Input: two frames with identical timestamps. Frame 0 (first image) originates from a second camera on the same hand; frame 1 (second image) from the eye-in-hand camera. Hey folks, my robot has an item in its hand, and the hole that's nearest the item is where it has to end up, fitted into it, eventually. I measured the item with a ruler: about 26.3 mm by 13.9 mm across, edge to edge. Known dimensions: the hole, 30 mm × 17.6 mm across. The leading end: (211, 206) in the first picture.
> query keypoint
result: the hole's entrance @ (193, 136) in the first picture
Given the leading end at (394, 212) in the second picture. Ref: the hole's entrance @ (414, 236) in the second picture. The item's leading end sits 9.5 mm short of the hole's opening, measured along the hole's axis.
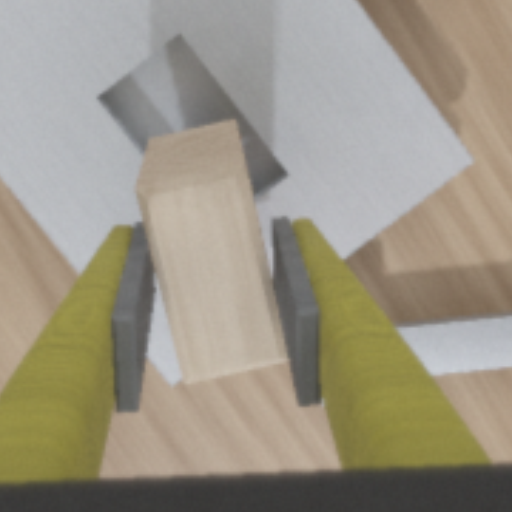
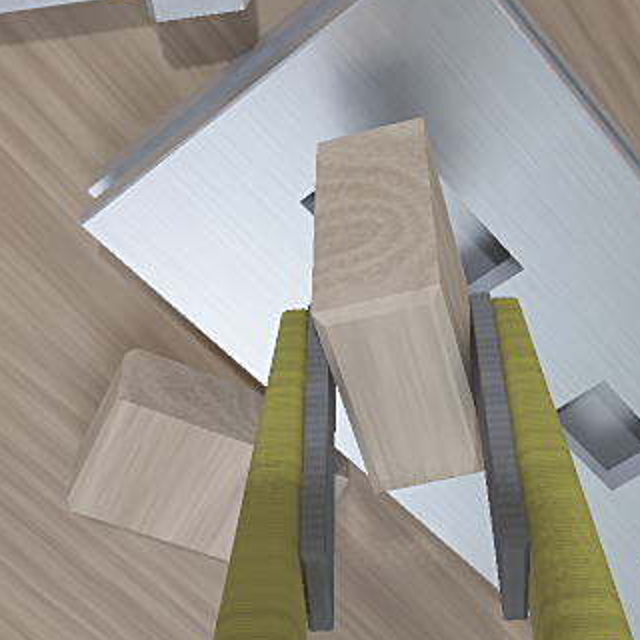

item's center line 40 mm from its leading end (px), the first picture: (213, 276)
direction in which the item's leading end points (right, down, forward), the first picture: [-0.03, -0.18, 0.98]
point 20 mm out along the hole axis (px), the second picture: (422, 318)
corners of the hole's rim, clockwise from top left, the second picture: (299, 201), (396, 129), (524, 268), (430, 331)
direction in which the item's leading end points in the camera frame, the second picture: [-0.02, -0.59, 0.80]
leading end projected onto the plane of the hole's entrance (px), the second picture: (391, 176)
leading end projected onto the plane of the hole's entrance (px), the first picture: (211, 195)
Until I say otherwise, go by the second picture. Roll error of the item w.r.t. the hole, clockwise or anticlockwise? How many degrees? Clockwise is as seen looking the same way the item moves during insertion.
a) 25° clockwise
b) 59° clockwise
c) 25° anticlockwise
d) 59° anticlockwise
a
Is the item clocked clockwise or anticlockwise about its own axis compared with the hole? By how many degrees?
clockwise, 25°
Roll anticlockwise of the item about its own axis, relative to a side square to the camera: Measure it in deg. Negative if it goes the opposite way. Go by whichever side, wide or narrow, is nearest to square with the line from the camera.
11
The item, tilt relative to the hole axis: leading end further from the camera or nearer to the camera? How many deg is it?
further, 1°
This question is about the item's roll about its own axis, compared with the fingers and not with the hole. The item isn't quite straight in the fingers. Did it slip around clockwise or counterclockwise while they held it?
It slipped around counterclockwise, 11 degrees.
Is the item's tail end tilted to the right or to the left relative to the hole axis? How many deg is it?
left, 1°
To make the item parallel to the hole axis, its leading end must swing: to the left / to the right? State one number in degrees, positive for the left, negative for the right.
1
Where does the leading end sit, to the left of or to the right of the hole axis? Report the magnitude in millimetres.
left, 2.4 mm
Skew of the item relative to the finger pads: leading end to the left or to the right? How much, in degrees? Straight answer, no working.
0°
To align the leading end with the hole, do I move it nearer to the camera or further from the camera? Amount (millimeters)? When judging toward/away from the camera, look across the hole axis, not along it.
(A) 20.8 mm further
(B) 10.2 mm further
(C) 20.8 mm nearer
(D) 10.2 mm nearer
B
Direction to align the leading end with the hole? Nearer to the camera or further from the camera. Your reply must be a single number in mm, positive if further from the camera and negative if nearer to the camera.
10.2
